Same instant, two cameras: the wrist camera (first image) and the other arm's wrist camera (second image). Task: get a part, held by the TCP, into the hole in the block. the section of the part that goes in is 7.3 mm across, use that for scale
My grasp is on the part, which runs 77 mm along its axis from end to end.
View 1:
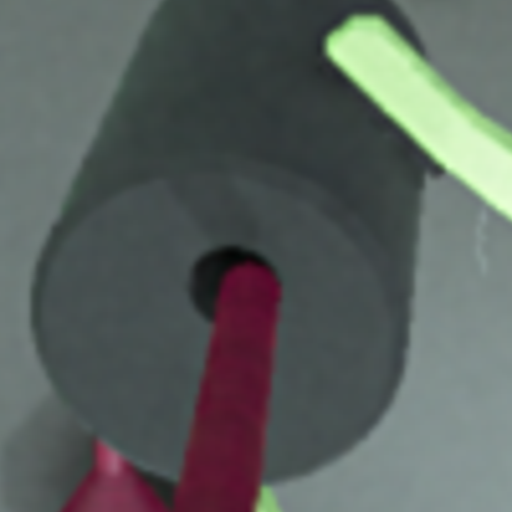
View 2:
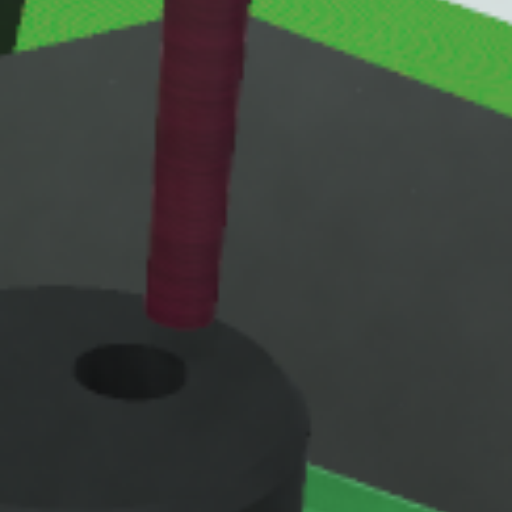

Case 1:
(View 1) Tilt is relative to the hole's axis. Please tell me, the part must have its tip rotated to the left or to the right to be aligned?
To the right.

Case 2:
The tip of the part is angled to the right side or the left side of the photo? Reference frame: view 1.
It is angled to the left side.

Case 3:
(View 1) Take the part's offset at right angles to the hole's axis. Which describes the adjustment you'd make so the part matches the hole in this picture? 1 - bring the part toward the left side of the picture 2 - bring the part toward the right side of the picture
1

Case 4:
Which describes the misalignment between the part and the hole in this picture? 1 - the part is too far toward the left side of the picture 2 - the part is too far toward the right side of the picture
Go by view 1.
2

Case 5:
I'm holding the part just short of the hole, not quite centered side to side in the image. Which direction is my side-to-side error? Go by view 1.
Rightward.

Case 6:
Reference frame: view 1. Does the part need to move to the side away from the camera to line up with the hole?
Yes
